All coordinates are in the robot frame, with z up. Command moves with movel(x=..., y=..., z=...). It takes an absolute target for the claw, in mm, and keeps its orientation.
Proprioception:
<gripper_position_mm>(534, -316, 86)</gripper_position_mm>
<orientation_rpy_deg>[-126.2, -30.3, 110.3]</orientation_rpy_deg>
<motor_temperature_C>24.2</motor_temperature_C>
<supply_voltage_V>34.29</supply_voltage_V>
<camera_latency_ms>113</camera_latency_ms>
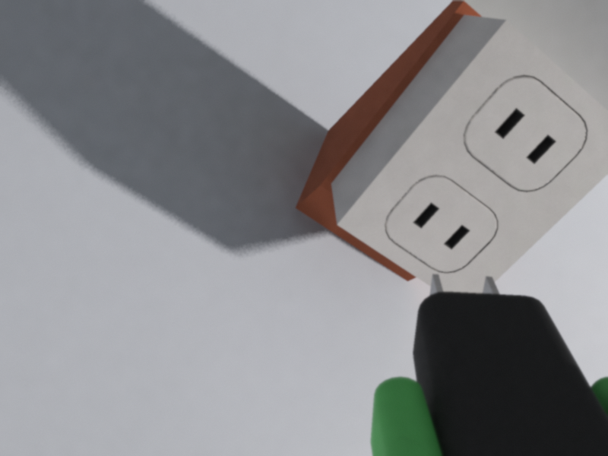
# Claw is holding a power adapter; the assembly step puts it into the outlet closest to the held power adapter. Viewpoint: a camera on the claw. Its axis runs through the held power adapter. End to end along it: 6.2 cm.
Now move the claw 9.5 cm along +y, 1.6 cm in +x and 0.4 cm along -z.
movel(x=550, y=-221, z=82)
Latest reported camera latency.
113 ms
